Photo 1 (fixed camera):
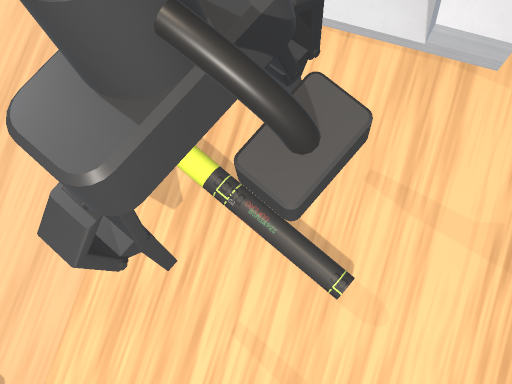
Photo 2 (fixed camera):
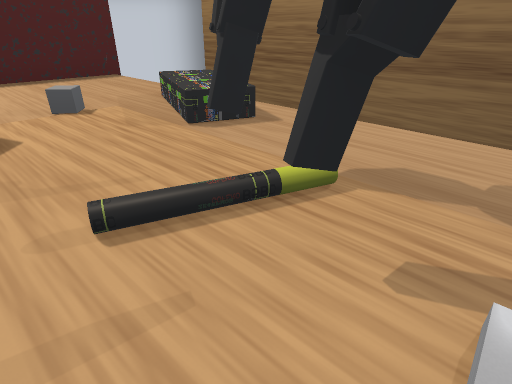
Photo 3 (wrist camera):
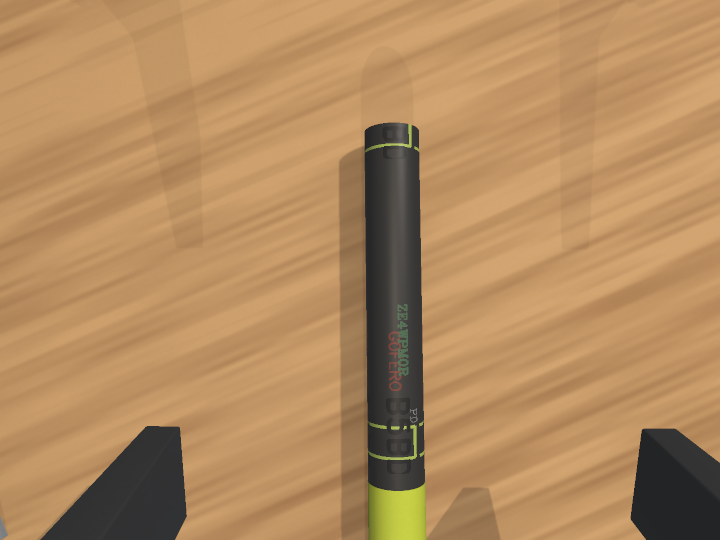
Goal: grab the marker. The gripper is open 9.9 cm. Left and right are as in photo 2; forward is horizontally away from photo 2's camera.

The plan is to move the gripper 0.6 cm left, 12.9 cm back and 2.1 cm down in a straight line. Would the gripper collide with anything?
Yes
